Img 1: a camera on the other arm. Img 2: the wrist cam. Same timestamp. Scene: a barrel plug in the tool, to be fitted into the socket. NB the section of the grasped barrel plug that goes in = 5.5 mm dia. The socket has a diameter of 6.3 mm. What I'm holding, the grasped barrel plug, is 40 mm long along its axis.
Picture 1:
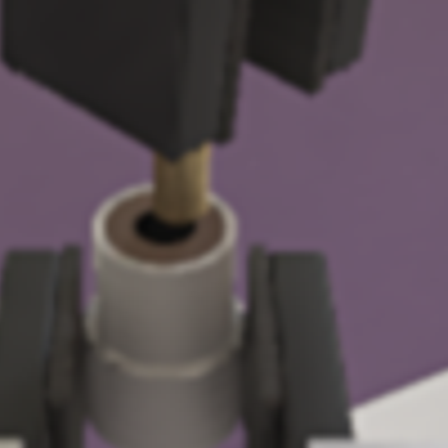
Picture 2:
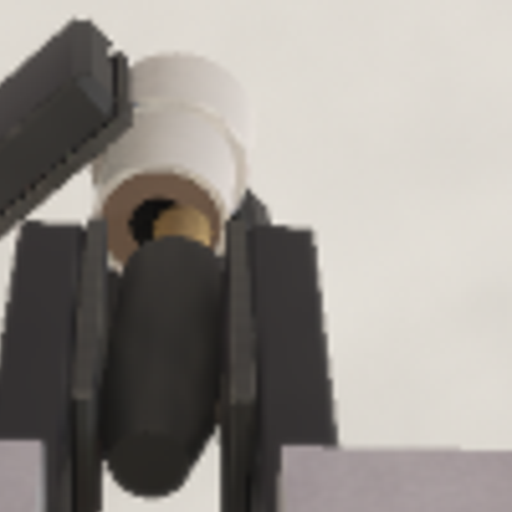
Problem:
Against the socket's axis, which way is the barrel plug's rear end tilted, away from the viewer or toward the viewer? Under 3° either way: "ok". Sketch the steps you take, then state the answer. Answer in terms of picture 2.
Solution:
Tip at (183, 227)
30 mm back along its center line: (159, 395)
If it were straight, that would be at (159, 395)
The difference has a component of 0.0 px toward the viewer
At about 9.93 px/mm, that's 0.0 / 9.93 = 0.0 mm
Its rear end leans asin(0.0 / 30) = 0° that way
Answer: ok

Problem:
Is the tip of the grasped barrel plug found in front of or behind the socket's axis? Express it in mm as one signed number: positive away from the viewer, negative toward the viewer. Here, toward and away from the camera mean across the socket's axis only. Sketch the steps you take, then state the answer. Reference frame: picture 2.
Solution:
Picture 2: tip at (183, 227), socket at (160, 225)
Picture 1: tip at (179, 211), socket at (164, 226)
Let g be the gap along the axis, d the offset away from picture 2's camera, and s the offset to the right in picture 2
s ≈ 2.3 mm
In picture 2 it looks -0.2 mm out along the axis: 0.48 g + 0.88 d - 0.01 s = -0.2
In picture 1 it looks 1.5 mm out along the axis: 0.79 g - 0.47 d + 0.4 s = 1.5
Solving: g = 0.5 mm, d = -0.5 mm
Answer: -0.5

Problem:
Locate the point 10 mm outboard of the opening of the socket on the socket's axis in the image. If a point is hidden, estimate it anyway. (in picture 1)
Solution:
(165, 140)

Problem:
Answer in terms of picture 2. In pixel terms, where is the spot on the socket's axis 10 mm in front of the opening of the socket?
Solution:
(152, 275)

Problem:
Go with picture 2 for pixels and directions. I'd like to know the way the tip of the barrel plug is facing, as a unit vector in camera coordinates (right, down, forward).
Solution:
[0.06, -0.49, 0.87]

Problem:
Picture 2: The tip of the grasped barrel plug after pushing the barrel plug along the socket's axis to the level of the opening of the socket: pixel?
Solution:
(184, 225)

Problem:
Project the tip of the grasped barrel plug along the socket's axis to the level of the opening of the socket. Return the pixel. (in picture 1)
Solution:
(179, 214)
